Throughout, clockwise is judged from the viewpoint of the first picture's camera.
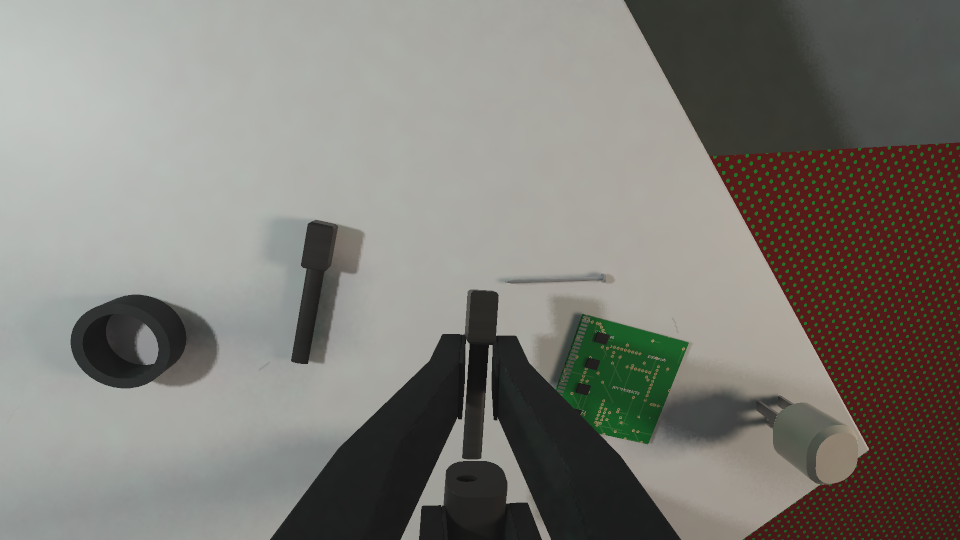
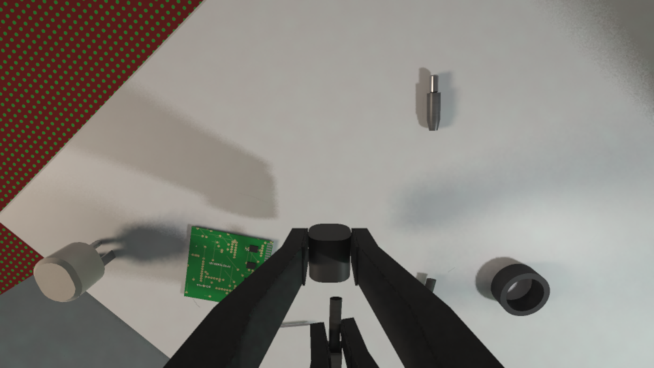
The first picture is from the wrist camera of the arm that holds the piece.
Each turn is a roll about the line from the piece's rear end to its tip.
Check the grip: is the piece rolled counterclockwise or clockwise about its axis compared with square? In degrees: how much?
8° counterclockwise
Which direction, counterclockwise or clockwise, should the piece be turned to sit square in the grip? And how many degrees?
8° clockwise
